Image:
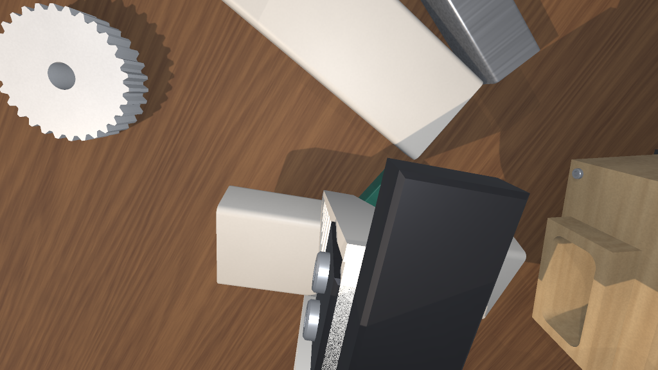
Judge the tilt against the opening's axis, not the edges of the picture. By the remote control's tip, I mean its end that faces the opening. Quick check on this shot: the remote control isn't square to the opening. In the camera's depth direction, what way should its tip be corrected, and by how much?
Toward the camera, 8°

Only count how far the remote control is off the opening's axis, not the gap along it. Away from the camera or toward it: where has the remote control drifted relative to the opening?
Toward it

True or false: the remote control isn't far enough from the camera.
True

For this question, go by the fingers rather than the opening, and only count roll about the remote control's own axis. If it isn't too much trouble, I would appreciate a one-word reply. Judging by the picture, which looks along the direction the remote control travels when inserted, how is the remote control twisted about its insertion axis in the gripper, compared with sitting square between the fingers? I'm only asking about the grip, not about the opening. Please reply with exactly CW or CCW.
CW

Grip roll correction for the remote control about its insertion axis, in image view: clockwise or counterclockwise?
counterclockwise

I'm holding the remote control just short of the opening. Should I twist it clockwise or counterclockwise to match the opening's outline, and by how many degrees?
Counterclockwise, 15 degrees.

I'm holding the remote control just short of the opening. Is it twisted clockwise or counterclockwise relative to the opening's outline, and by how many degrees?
Clockwise, 15 degrees.

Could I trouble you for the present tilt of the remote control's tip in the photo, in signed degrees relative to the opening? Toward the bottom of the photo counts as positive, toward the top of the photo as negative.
+11°

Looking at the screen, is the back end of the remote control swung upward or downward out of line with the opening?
upward

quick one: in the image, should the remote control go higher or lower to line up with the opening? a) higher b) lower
b

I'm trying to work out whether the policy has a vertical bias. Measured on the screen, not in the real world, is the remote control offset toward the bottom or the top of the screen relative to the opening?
Top

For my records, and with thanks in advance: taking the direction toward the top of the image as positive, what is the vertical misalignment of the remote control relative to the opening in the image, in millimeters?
+8.4 mm
